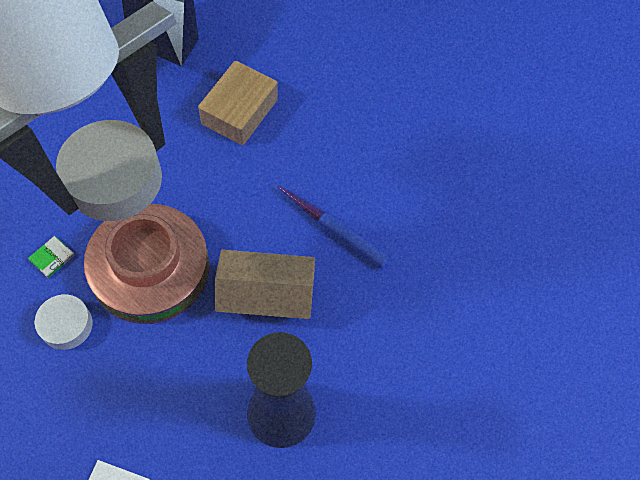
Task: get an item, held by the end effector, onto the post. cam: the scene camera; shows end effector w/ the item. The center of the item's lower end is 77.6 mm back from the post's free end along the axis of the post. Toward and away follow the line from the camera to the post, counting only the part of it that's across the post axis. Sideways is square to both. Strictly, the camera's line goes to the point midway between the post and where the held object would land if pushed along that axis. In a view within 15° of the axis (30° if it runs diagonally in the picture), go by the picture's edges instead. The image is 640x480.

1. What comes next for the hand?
It's lined up and straight, so slide it straight on.
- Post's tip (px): [140, 245]
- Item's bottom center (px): [114, 179]
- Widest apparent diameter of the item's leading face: 97 px
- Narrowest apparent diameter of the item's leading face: 80 px
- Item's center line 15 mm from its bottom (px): [107, 163]
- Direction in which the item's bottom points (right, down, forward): [-0.04, 0.43, 0.90]
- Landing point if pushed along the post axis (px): [141, 245]
